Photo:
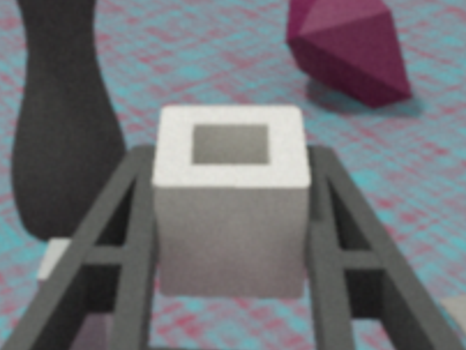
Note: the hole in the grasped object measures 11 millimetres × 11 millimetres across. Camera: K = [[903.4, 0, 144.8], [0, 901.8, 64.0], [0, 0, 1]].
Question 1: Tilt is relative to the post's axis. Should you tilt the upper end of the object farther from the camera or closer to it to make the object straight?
farther
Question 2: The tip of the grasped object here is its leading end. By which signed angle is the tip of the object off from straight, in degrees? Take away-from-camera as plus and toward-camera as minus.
+3°
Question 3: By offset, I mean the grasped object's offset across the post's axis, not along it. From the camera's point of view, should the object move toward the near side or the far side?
Toward the far side.
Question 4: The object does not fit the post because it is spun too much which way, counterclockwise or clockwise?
counterclockwise
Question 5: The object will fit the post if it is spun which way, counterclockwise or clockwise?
clockwise
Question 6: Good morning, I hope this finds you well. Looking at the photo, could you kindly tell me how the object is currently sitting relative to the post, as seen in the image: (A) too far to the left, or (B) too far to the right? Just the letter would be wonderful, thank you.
B
